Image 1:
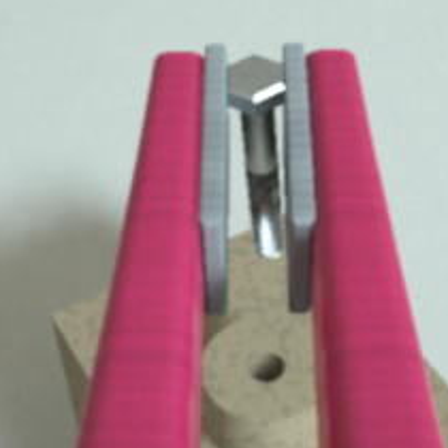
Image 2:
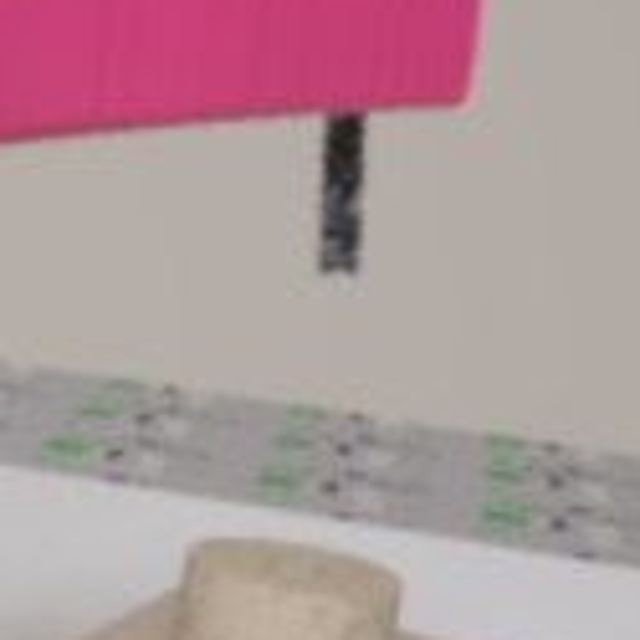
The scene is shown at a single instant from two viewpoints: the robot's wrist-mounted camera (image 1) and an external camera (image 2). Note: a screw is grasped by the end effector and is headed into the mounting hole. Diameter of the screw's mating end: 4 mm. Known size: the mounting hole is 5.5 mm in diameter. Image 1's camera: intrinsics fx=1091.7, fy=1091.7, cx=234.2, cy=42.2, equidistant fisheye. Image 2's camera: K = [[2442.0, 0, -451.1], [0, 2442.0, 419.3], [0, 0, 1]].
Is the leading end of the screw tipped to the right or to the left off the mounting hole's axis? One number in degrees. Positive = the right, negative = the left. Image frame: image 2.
6
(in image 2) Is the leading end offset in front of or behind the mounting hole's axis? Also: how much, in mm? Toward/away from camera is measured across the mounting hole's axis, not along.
In front, 1 mm
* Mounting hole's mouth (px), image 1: x=266, y=367
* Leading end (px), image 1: x=268, y=246
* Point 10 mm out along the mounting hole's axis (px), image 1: x=266, y=324
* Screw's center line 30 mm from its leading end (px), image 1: x=254, y=77
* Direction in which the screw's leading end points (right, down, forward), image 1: [0.07, 0.73, 0.68]
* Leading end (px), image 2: x=338, y=273
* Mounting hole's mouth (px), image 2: x=293, y=565
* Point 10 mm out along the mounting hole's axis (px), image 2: x=310, y=457
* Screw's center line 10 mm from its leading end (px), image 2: x=343, y=159
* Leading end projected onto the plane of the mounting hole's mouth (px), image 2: x=292, y=566
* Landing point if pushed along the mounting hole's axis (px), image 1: x=268, y=369
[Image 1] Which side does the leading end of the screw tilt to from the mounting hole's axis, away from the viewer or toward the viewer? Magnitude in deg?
Away, 6°
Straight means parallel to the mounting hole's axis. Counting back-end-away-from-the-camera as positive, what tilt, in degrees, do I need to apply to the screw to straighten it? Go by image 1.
6 degrees
